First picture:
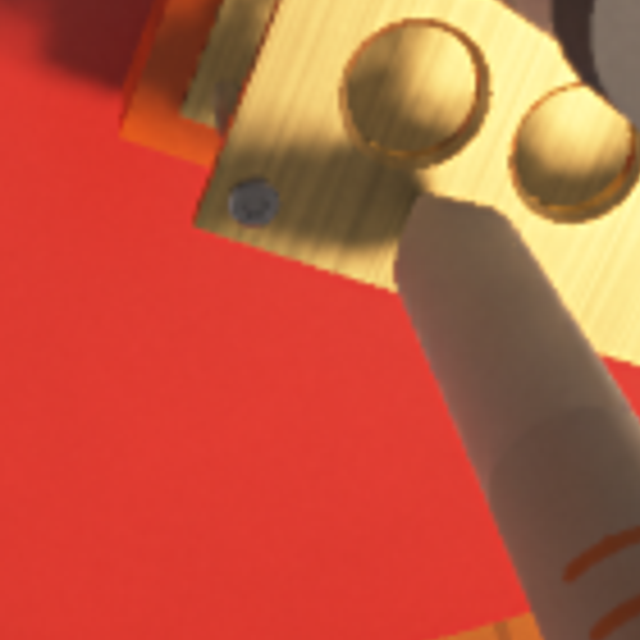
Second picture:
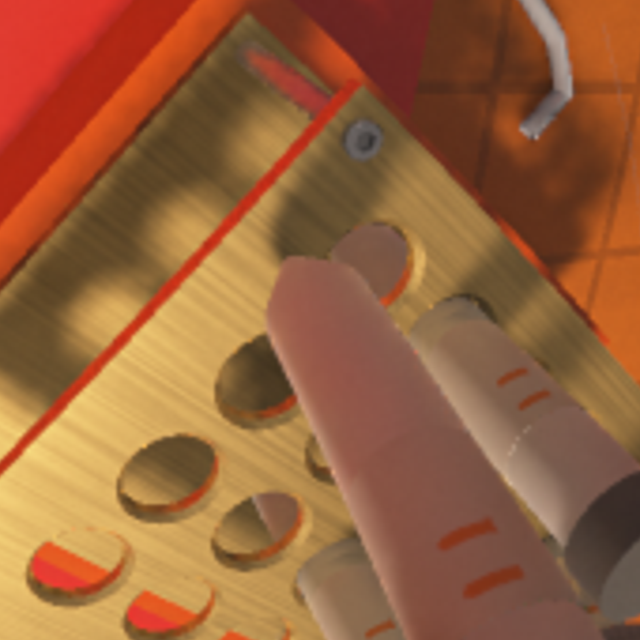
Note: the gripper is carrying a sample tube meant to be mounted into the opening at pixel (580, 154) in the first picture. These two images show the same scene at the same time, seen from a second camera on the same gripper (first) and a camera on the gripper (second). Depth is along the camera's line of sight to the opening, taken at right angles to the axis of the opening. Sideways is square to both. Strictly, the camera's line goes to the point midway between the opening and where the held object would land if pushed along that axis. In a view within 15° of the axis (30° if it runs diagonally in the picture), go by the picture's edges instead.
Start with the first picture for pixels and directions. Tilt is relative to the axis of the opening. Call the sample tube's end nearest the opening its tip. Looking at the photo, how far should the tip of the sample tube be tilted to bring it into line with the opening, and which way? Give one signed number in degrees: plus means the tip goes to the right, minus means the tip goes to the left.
2°

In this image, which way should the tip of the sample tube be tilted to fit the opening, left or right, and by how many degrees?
Right, 2 degrees

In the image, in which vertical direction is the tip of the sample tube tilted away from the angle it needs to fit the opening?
Up

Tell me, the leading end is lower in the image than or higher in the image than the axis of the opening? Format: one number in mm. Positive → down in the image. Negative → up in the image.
6.0

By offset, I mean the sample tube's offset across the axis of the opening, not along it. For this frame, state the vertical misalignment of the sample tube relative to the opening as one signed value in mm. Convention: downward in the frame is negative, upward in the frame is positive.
-6.0 mm

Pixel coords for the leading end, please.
x=428, y=206

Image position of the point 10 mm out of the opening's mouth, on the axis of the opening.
x=609, y=182

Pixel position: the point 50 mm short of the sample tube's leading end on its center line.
x=569, y=473

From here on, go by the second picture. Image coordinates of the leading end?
x=292, y=267

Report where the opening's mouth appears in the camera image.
x=271, y=381

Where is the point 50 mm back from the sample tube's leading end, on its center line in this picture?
x=416, y=482

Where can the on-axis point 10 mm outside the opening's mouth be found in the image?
x=295, y=417

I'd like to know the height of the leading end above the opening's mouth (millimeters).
0.4 mm

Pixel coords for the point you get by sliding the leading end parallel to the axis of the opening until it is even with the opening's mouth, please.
x=291, y=265

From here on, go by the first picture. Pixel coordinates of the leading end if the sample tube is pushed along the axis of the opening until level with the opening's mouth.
x=427, y=205

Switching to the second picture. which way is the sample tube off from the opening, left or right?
right
